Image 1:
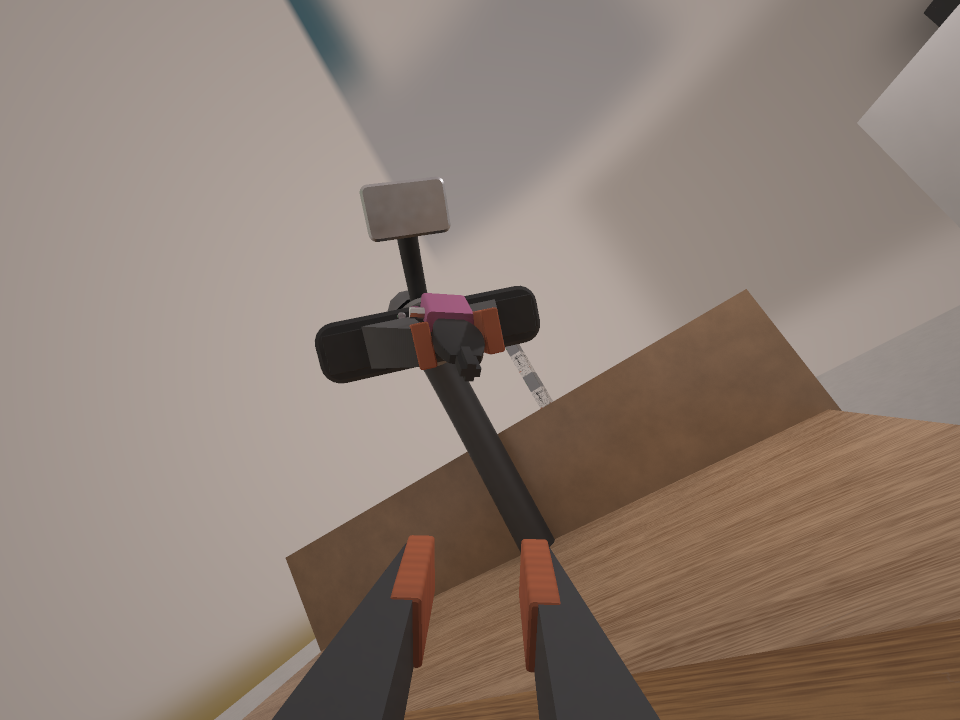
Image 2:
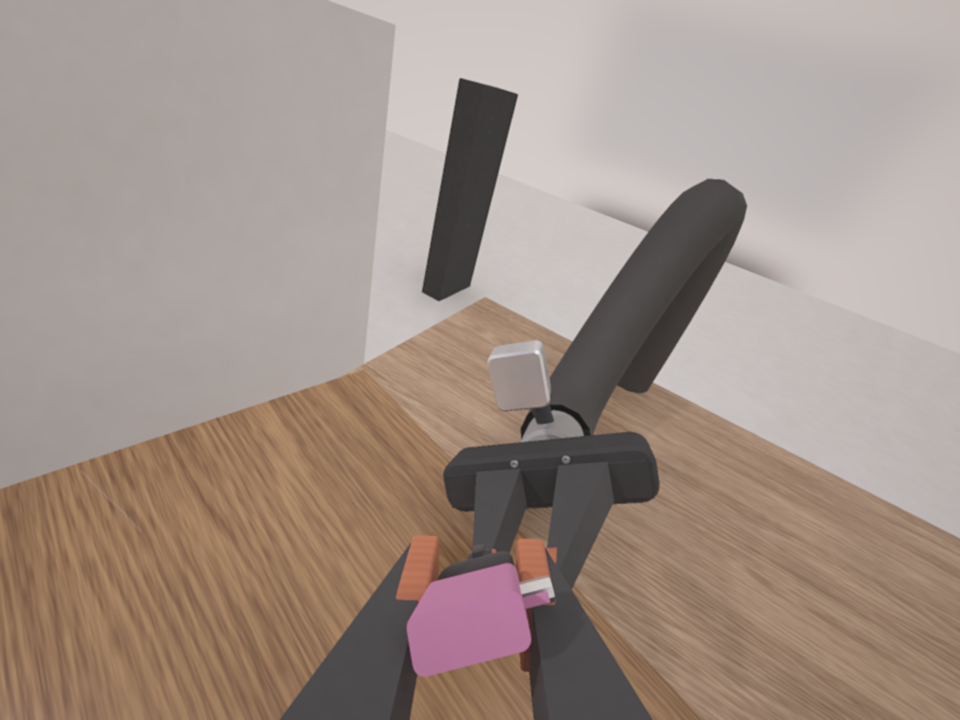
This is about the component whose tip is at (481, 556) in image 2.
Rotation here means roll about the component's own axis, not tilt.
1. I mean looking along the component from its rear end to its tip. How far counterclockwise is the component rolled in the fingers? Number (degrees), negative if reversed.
+15
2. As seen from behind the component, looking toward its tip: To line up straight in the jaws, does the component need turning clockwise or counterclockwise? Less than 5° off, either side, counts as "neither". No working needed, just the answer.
clockwise
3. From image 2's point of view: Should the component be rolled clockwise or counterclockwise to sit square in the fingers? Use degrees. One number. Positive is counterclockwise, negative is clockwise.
-15
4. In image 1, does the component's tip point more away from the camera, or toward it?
toward
